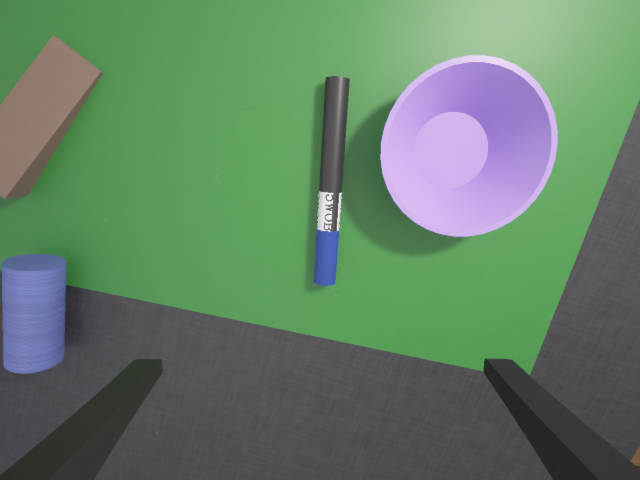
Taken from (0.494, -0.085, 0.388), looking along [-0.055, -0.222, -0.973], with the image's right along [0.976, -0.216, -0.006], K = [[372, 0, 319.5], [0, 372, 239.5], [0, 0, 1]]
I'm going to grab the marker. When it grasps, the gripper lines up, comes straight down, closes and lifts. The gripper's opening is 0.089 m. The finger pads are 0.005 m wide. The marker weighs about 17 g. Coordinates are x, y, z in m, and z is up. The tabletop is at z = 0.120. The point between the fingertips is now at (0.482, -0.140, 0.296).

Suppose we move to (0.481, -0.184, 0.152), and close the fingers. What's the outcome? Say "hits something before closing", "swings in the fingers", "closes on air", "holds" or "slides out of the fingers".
closes on air

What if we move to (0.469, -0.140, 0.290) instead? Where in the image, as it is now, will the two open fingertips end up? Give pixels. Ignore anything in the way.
(127, 363) and (431, 363)

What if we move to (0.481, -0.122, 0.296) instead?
(136, 304) and (471, 304)

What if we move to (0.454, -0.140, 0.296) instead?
(66, 384) and (382, 384)
